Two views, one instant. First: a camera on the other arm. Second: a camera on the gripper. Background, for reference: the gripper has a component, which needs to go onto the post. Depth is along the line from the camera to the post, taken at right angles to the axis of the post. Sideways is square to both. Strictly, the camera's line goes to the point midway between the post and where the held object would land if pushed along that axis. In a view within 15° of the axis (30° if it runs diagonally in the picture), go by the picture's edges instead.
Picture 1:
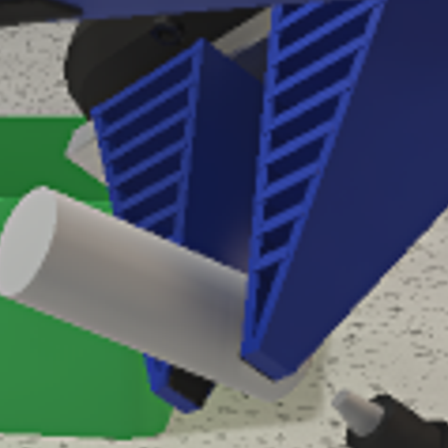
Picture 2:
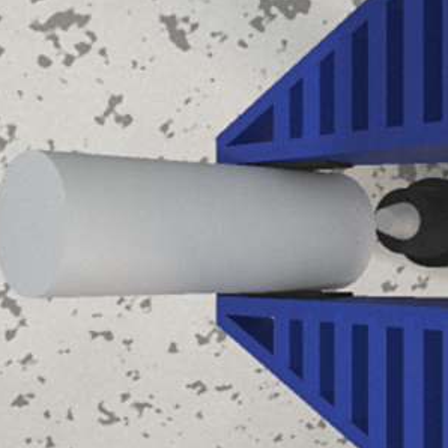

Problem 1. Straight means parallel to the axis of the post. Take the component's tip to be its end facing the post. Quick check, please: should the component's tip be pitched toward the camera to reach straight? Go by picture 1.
Yes

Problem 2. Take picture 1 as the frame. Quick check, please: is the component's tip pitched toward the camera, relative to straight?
No

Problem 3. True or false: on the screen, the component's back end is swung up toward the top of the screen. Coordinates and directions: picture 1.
False

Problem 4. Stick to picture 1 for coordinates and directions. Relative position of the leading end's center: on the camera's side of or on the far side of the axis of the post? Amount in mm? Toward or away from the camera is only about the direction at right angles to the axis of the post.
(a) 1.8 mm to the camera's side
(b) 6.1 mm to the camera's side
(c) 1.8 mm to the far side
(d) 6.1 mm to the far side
a
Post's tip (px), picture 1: (339, 397)
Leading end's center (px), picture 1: (284, 351)
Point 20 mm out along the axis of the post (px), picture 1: (229, 311)
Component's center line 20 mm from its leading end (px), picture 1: (159, 298)
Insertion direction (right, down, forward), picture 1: [0.77, 0.55, 0.33]
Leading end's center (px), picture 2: (334, 231)
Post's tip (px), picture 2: (383, 220)
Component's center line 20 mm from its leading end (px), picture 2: (200, 228)
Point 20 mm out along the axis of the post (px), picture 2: (302, 215)
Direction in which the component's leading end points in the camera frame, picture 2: [0.73, 0.01, 0.68]
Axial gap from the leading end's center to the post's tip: 11.3 mm
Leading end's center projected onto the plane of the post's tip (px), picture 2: (378, 232)
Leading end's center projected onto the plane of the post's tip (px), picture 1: (346, 399)
